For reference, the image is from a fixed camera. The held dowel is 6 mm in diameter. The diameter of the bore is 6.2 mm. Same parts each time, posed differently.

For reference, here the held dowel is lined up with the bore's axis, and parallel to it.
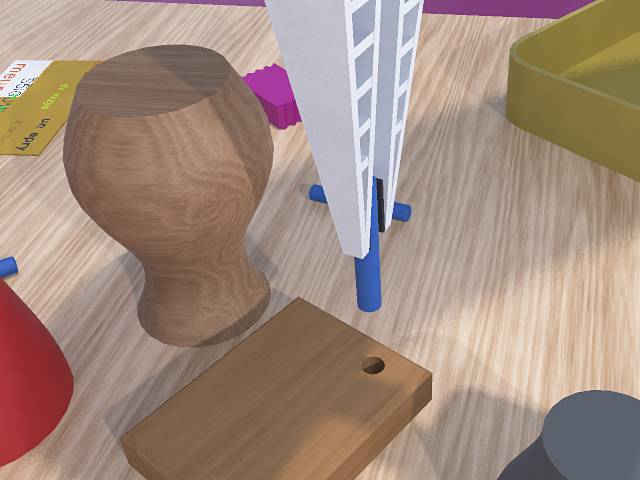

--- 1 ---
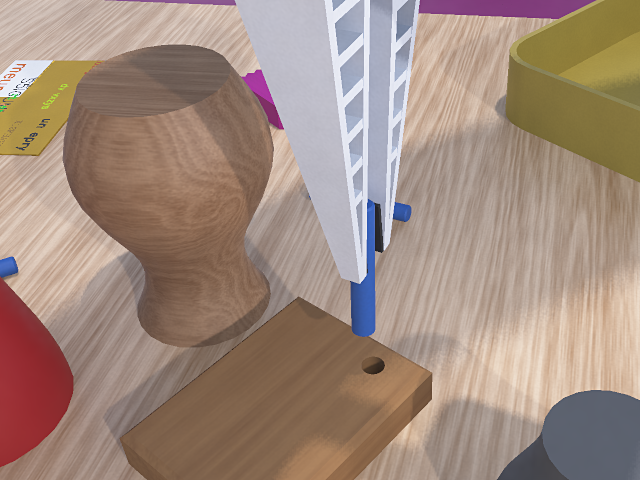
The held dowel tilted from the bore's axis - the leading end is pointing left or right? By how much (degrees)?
2.1° left
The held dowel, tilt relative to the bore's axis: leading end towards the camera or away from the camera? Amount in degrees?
3.5° towards
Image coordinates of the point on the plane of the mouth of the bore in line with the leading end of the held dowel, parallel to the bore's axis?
(365, 367)

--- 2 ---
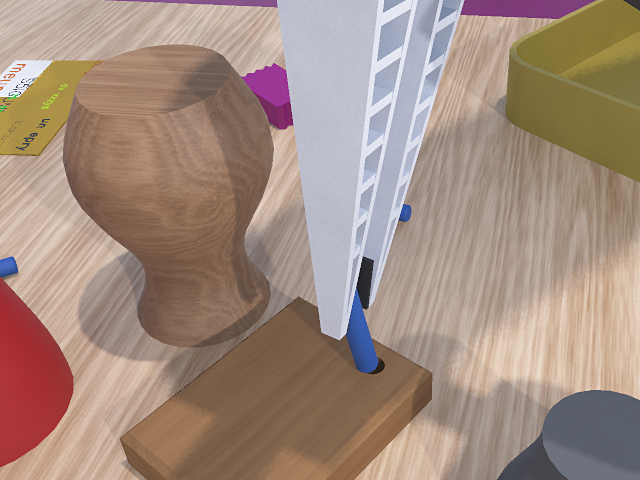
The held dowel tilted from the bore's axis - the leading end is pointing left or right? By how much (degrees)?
8.7° right
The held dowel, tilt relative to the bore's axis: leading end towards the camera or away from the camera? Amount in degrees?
5.1° away
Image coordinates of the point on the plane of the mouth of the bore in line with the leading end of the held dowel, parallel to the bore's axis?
(367, 367)

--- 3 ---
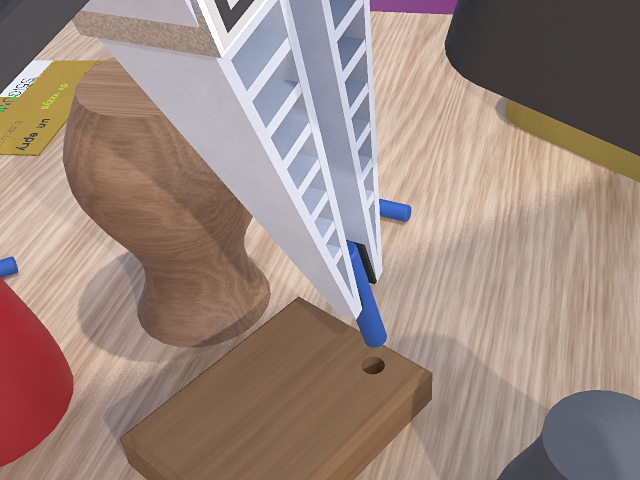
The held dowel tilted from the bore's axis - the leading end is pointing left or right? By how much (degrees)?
9.2° right
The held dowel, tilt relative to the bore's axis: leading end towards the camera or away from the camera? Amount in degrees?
12.8° away
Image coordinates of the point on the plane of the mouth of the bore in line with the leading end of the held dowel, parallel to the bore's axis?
(377, 366)

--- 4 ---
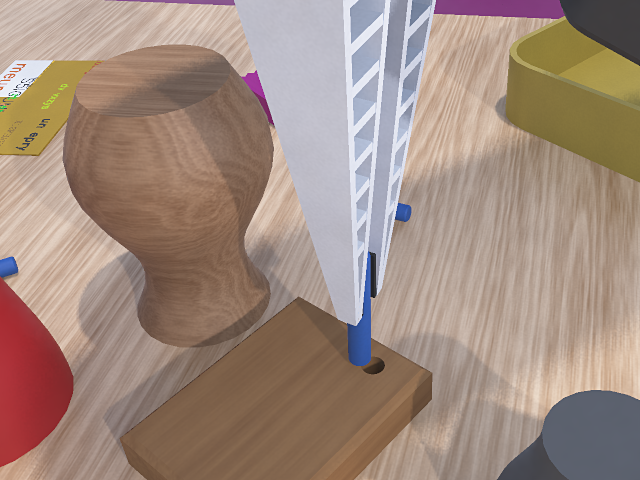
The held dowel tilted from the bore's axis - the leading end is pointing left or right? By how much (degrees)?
1.8° left
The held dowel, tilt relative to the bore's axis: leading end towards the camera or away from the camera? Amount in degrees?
3.7° away
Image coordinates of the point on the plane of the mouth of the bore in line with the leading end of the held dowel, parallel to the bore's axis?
(360, 361)

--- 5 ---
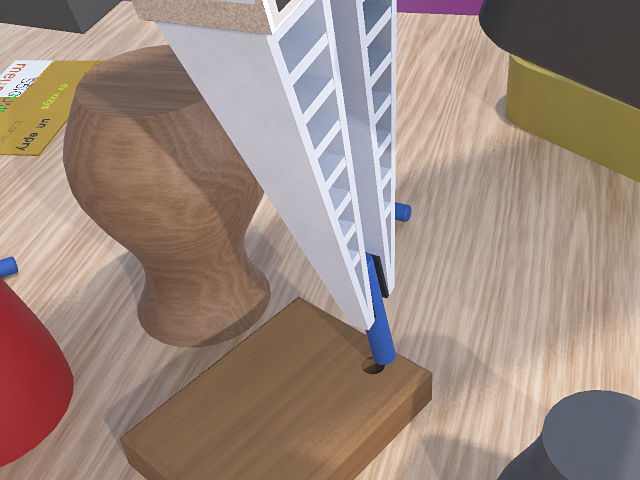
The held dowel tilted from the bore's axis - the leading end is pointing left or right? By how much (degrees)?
7.4° right
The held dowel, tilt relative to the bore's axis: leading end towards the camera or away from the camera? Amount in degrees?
6.8° away
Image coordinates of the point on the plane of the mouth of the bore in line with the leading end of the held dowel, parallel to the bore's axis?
(384, 364)

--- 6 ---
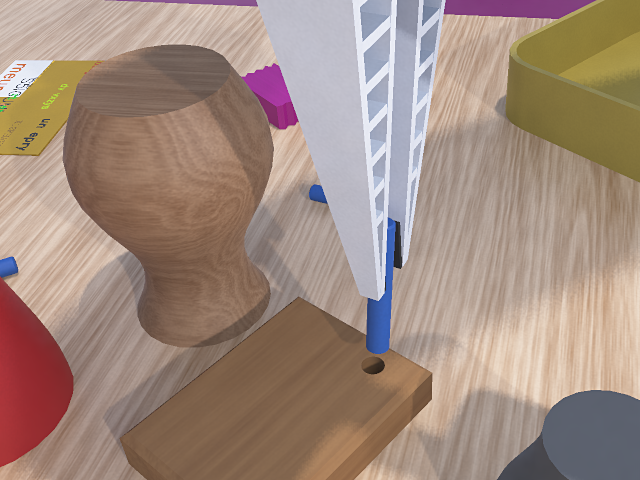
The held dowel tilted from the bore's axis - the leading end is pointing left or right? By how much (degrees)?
4.1° left
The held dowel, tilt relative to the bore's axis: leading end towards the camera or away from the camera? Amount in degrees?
6.4° towards
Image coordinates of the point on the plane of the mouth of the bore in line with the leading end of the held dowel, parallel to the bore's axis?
(378, 366)

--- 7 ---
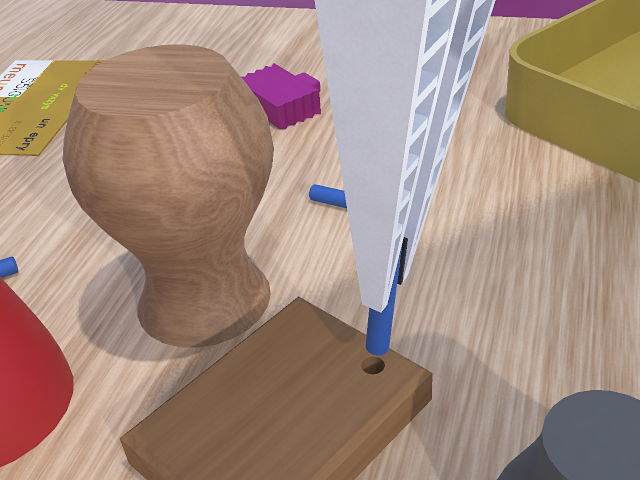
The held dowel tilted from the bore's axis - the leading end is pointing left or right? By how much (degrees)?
5.9° left
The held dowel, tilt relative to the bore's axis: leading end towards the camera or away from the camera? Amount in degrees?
3.8° away
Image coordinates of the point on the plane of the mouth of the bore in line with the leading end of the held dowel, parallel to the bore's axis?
(378, 372)
